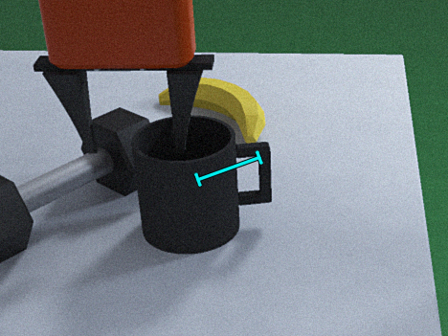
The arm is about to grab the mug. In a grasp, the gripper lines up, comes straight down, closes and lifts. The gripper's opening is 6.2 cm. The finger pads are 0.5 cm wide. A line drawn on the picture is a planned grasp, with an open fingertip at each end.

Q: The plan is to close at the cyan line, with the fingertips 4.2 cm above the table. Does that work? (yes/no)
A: yes
